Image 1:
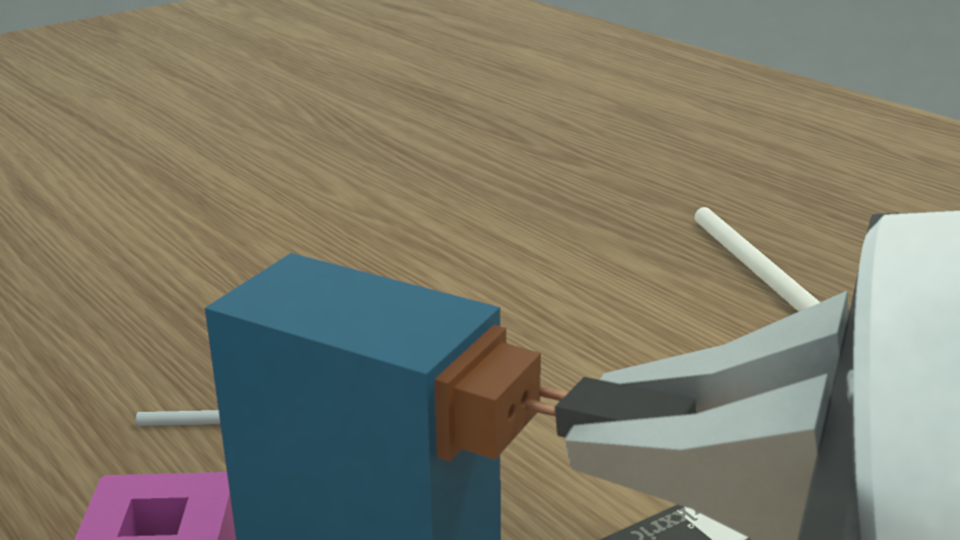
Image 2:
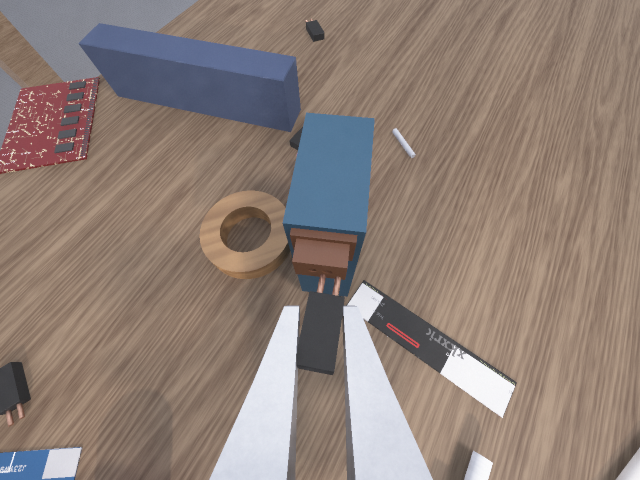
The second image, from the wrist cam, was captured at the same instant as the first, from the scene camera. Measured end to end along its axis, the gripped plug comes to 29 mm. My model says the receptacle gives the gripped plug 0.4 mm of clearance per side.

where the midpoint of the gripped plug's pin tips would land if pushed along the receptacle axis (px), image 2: (331, 272)
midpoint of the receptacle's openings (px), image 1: (518, 405)
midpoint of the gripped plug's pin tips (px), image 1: (534, 398)
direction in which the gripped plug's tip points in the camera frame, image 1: [-0.84, -0.12, 0.53]
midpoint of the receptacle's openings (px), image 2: (319, 271)
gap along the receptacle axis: 1 mm
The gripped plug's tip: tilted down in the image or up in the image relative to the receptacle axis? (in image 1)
down
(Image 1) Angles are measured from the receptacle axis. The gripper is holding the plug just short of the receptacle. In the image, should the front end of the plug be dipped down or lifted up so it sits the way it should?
up
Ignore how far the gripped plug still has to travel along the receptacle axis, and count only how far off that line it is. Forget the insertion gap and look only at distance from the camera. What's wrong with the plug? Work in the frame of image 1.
Too far from the camera.
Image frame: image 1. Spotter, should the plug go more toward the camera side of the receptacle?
Yes
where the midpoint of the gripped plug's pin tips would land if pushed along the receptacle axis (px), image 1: (528, 396)
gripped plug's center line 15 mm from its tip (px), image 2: (322, 321)
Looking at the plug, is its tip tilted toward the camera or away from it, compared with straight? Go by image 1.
away
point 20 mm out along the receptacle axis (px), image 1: (622, 436)
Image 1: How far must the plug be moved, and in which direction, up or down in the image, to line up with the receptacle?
2 mm down
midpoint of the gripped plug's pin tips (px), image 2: (330, 276)
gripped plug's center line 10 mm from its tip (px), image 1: (583, 408)
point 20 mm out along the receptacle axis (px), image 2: (311, 333)
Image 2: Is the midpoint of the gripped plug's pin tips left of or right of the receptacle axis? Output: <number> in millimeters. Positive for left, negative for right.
-4
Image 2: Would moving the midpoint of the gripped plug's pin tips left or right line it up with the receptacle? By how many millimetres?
4 mm left
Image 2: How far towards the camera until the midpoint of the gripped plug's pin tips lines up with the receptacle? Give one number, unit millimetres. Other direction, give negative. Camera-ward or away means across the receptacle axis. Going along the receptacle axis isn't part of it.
0
